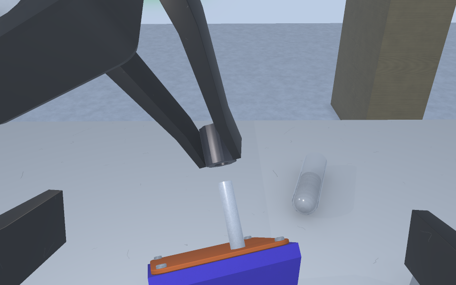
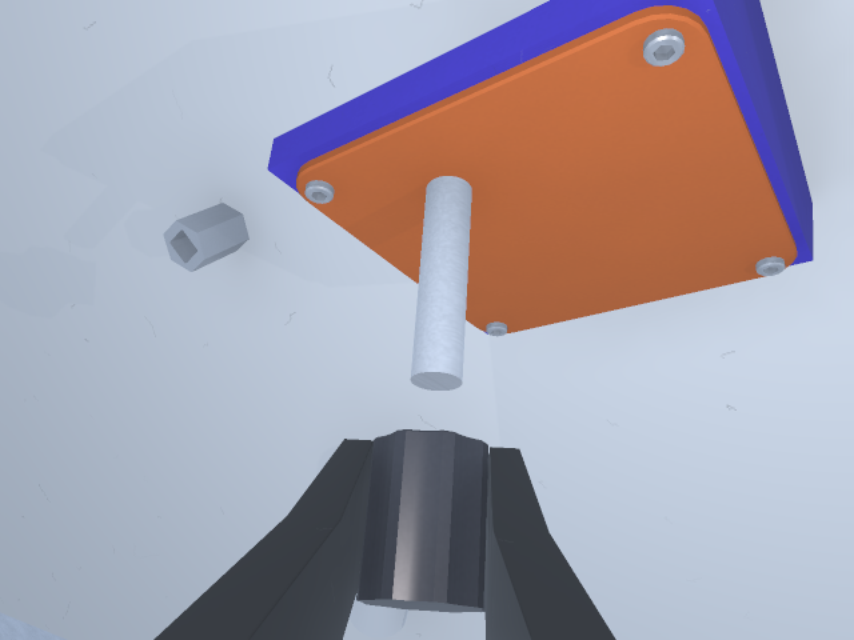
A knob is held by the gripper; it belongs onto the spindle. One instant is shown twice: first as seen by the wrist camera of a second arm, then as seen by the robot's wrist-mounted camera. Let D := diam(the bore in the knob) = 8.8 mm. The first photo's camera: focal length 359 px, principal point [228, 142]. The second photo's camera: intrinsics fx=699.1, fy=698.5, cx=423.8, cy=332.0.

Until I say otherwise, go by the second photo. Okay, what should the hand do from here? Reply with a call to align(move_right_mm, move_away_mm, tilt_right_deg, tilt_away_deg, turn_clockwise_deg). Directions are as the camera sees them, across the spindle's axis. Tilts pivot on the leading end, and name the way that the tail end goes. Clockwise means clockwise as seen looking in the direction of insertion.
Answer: align(0.0, 0.0, 0, 0, 0)
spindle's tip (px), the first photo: [224, 182]
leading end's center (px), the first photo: [221, 164]
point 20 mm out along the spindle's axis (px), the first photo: [218, 149]
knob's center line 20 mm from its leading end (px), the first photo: [215, 132]
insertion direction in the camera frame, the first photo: [0.20, 0.96, -0.20]
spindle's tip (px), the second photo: [436, 381]
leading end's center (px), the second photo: [431, 446]
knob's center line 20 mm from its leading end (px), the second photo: [423, 581]
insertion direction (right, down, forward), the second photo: [0.07, -0.90, 0.43]
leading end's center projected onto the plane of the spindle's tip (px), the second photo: [436, 381]
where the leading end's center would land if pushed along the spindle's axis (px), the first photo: [225, 182]
